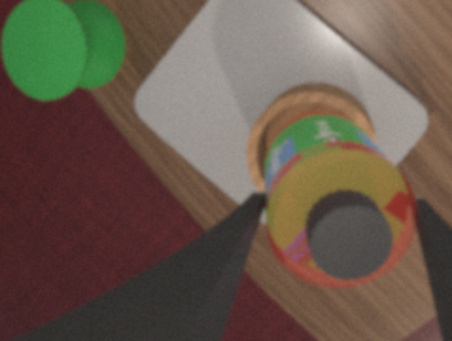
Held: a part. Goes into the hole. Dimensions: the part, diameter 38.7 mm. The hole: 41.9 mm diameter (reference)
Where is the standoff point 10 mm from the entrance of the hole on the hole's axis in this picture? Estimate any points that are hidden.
[310, 164]

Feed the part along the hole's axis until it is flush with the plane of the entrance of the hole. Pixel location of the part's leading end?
[321, 155]

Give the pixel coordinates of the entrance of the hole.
[312, 157]

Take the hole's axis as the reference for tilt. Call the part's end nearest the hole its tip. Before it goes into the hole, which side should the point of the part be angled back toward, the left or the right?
It should be angled back toward the right.

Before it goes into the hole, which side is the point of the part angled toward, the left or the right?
It's angled toward the left.

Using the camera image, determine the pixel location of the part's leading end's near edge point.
[329, 116]

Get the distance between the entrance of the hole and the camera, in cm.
20.5 cm

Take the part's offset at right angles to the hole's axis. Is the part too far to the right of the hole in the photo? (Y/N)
Y

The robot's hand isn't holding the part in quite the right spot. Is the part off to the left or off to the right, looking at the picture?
It's off to the right.

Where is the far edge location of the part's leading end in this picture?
[310, 208]

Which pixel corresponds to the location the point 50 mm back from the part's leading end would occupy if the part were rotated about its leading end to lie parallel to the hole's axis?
[310, 214]

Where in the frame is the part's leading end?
[319, 163]

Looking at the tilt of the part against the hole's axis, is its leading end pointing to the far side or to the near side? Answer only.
far side

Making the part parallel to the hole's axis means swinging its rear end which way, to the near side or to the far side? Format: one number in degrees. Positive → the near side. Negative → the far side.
-2

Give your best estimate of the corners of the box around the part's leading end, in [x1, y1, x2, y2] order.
[270, 115, 368, 209]

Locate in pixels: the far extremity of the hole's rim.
[301, 207]

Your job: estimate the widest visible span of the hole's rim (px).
112 px

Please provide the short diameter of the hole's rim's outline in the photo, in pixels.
106 px
